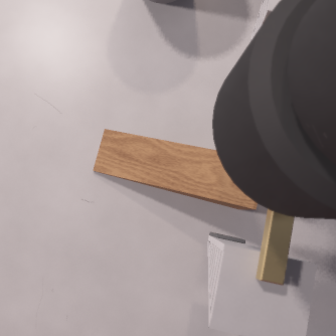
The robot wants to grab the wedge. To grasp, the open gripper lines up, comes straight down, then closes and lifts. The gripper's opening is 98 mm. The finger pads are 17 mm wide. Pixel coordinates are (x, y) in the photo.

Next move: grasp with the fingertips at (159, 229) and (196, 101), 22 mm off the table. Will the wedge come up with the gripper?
Yes
